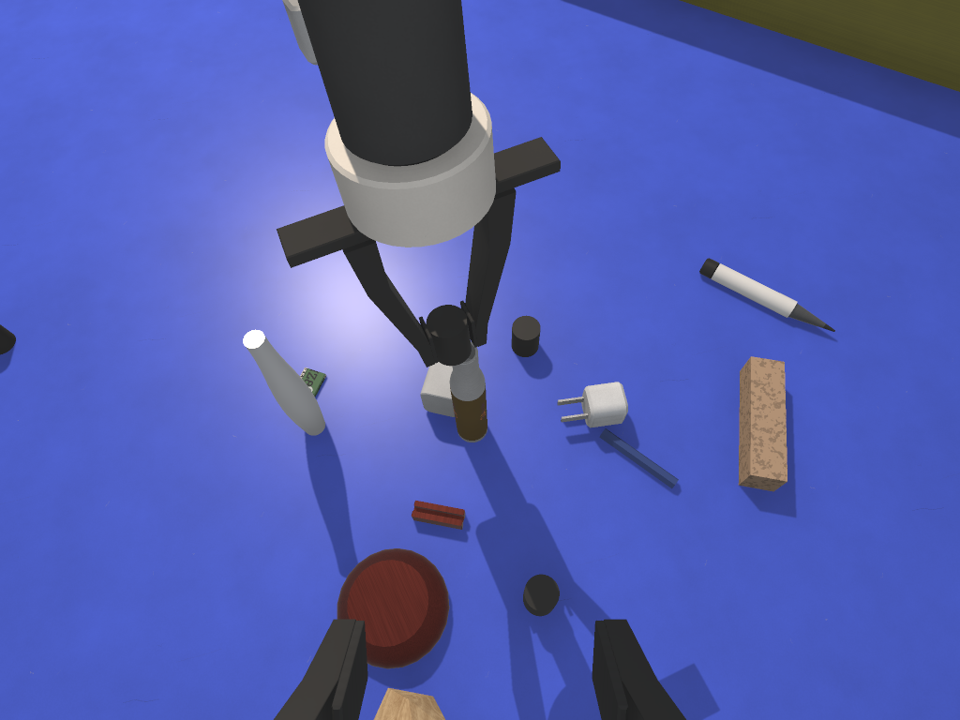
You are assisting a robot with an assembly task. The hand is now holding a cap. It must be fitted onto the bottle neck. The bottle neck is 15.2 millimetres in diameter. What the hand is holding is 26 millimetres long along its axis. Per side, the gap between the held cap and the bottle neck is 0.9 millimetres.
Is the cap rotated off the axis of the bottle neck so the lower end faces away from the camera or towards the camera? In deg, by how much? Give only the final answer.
Towards, 5°
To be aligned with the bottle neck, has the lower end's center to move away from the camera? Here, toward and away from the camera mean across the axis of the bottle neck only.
Yes
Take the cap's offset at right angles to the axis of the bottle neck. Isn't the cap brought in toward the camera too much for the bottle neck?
Yes
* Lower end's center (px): x=452, y=349
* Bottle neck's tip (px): x=464, y=352
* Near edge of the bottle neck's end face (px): x=465, y=364
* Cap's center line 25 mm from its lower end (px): x=446, y=322
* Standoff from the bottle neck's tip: 8 mm
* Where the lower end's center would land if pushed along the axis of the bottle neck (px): x=453, y=356
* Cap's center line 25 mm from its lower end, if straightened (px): x=449, y=325
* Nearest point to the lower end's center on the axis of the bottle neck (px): x=463, y=344
